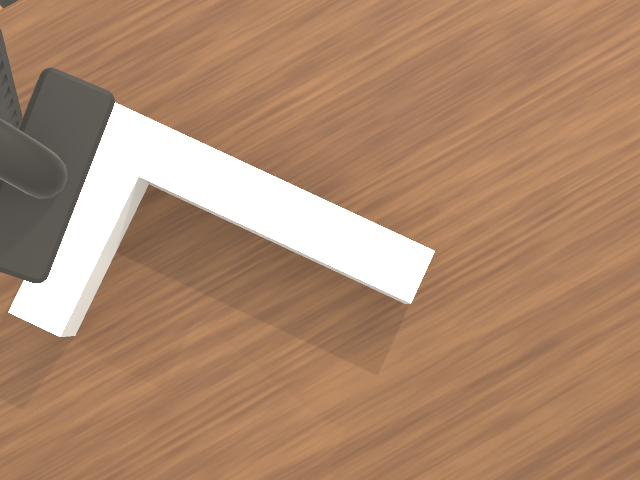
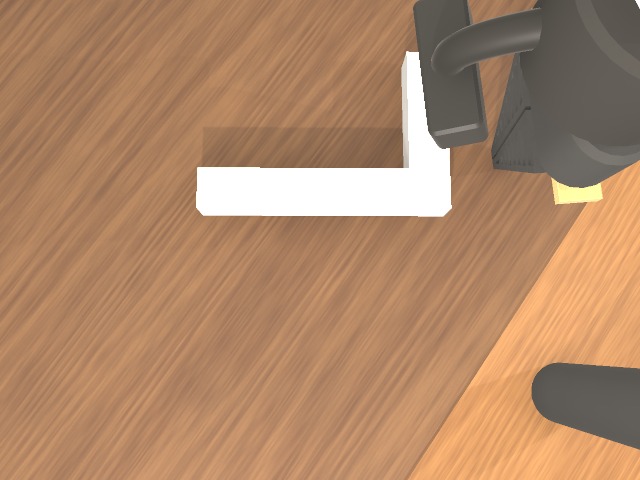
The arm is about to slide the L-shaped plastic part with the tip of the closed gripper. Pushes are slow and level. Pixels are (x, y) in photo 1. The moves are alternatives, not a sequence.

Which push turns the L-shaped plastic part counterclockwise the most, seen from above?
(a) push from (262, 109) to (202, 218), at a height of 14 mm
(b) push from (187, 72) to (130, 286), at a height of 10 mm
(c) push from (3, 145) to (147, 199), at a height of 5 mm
(b)

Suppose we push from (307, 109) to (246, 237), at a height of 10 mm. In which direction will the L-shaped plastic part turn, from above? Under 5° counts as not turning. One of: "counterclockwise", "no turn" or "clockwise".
clockwise

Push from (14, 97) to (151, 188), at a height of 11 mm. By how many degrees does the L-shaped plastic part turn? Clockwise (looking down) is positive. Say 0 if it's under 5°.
0

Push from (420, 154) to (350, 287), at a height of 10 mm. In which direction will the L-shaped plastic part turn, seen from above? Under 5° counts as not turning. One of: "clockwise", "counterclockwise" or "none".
clockwise

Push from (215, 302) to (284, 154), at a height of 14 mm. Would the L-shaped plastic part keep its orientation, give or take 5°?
No

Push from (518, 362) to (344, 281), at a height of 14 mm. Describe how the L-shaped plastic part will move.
It slides along with almost no turn.

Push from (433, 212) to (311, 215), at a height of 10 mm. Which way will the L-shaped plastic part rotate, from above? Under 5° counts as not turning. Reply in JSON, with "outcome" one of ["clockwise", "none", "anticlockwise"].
{"outcome": "clockwise"}

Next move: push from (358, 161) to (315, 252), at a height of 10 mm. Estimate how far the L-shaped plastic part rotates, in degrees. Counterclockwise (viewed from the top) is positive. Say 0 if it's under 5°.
-18

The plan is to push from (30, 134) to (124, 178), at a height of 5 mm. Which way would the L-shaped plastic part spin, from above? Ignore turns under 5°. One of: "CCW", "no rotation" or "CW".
no rotation
